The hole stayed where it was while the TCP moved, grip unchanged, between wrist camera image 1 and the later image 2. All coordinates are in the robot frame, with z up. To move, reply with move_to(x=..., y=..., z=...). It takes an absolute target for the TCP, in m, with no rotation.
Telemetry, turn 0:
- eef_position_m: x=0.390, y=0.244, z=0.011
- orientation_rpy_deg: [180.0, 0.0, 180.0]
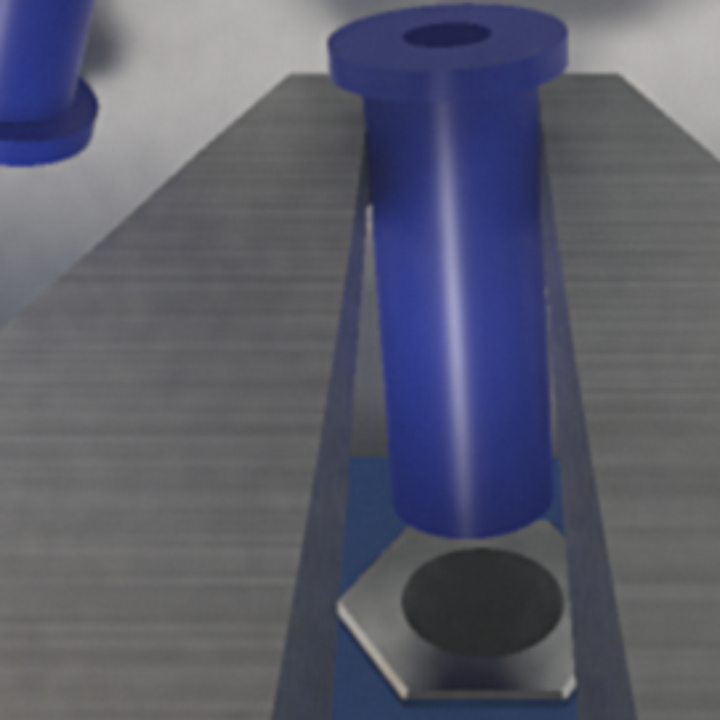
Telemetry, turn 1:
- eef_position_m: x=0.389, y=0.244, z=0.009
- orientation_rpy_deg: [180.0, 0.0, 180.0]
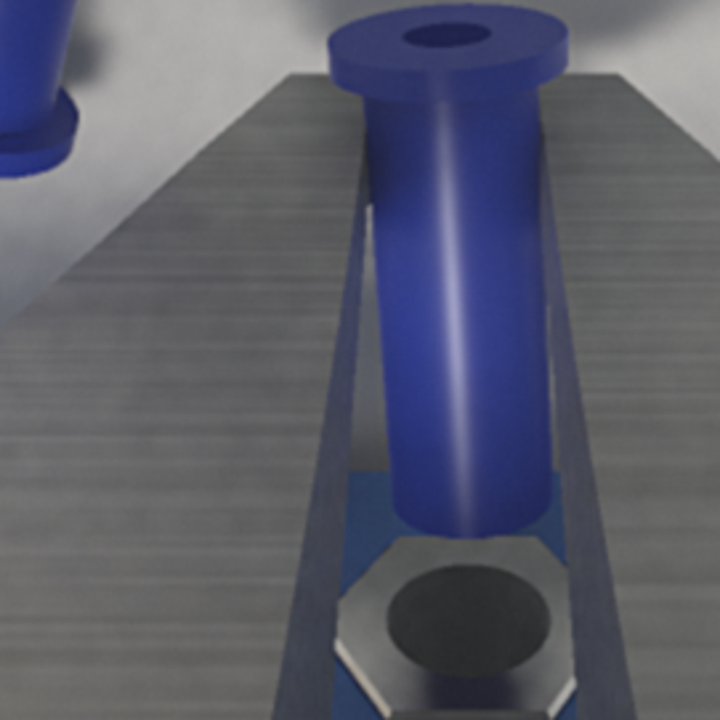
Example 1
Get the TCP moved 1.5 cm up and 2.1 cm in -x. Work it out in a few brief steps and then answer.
Now at x=0.389, y=0.244, z=0.009
Move by x=-0.021, y=0.000, z=0.015
x: 0.389 - 0.021 = 0.368
y: 0.244 + 0.000 = 0.244
z: 0.009 + 0.015 = 0.024
So: move_to(x=0.368, y=0.244, z=0.024)

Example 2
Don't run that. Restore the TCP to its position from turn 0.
move_to(x=0.390, y=0.244, z=0.011)
